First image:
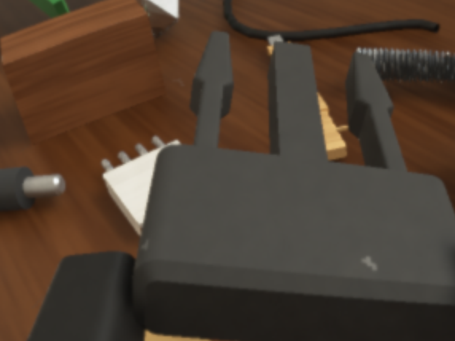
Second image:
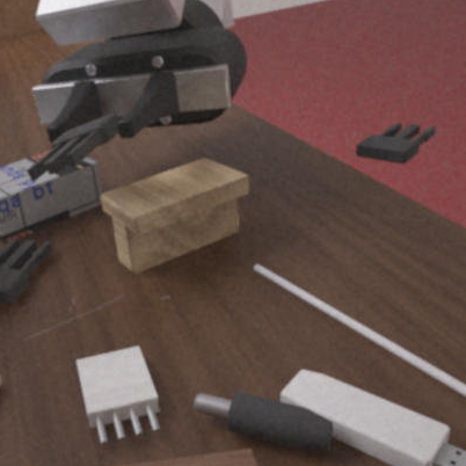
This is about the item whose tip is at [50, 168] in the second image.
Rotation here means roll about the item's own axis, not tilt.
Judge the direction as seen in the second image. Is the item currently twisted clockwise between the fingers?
no
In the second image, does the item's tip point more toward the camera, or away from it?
toward
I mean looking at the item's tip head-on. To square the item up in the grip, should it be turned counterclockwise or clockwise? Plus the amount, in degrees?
clockwise, 15°
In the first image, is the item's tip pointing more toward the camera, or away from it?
away
